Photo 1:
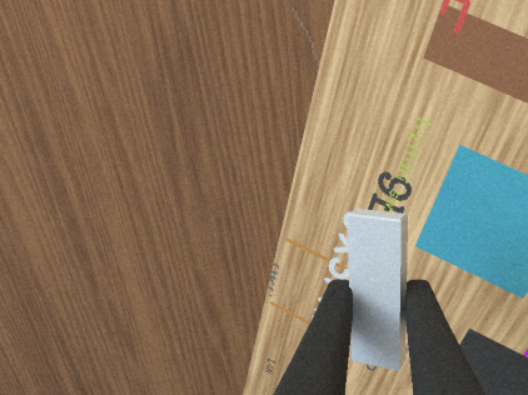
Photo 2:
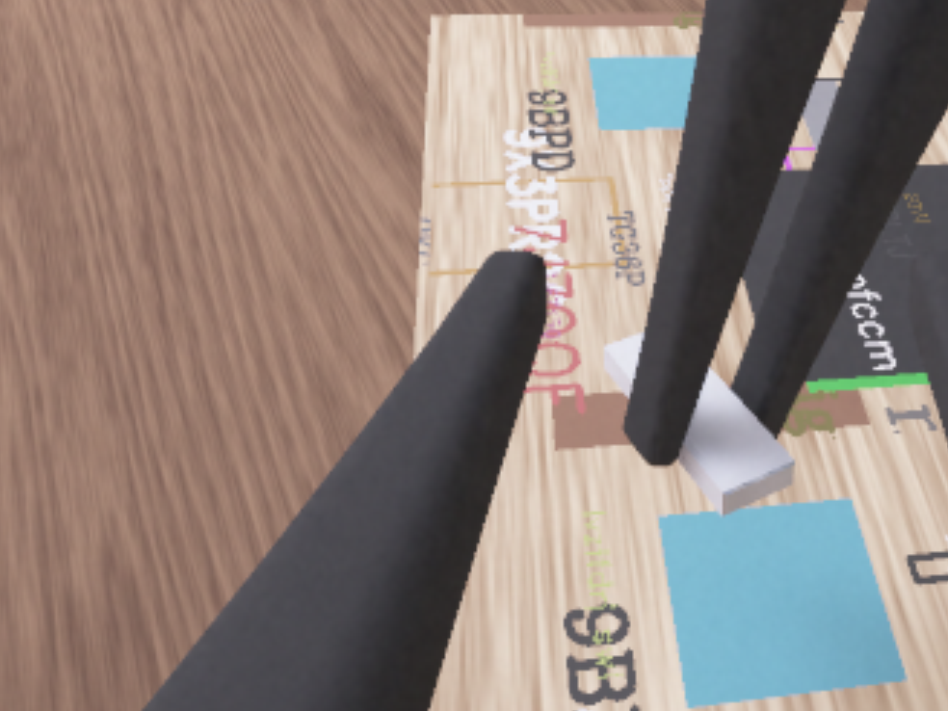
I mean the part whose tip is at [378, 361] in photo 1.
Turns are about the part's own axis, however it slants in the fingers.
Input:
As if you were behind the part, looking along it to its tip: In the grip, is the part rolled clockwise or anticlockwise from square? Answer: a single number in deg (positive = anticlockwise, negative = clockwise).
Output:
-20
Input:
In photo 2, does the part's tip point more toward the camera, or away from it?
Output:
toward
